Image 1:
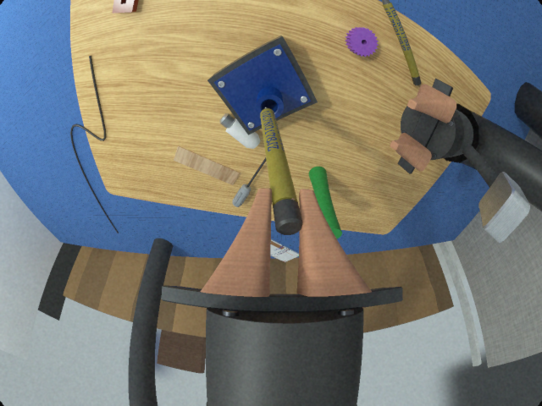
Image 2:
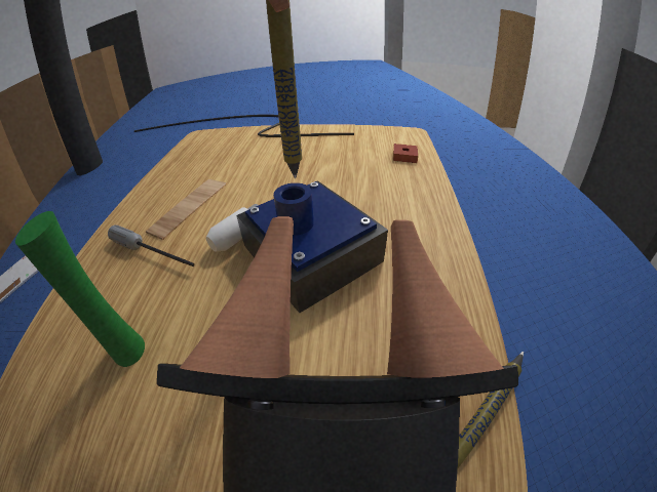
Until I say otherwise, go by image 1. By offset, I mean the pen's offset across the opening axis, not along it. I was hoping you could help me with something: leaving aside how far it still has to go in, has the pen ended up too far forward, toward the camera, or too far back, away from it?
forward
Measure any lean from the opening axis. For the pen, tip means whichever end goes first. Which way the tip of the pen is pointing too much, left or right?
It points too much to the left.
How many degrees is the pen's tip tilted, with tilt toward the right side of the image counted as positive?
-5.8°
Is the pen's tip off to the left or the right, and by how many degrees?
The left, 5.8°
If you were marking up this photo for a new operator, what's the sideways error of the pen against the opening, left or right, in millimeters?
Left, 3.1 mm
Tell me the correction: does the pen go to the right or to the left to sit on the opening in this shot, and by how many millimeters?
To the right, 3.1 millimeters
